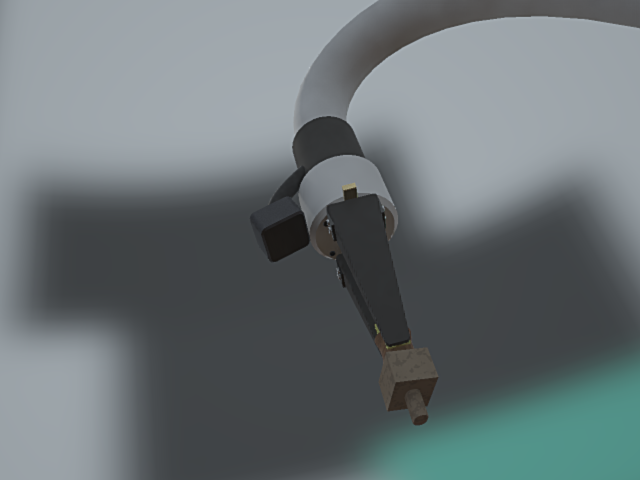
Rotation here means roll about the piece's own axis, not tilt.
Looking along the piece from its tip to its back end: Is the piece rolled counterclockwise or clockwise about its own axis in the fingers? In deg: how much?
clockwise, 13 degrees

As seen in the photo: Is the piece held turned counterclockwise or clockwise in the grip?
clockwise
